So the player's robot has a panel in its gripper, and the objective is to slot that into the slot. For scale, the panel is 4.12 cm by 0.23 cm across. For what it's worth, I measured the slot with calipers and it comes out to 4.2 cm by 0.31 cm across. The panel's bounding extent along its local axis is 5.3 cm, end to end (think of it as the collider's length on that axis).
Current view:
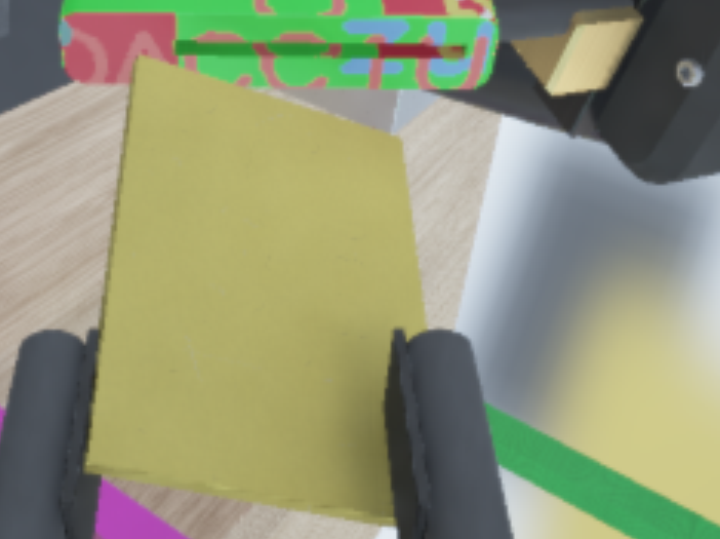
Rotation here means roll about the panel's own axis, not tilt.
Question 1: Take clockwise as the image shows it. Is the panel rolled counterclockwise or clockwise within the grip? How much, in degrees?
clockwise, 25°
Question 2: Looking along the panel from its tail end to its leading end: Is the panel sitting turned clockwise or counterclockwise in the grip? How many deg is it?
clockwise, 25°
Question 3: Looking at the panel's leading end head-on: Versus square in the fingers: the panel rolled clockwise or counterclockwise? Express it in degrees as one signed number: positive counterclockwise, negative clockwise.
25
